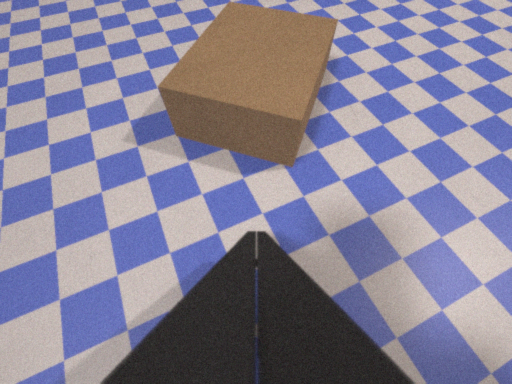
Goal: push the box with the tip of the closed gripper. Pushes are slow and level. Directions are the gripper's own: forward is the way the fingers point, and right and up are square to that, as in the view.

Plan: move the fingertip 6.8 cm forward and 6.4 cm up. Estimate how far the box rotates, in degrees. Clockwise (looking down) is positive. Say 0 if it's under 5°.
0

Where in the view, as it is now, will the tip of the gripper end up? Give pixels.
(255, 101)

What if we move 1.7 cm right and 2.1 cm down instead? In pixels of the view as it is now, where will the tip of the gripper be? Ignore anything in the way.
(293, 284)

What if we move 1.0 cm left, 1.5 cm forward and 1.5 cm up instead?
(235, 200)

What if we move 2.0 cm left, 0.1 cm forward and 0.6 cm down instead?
(212, 254)
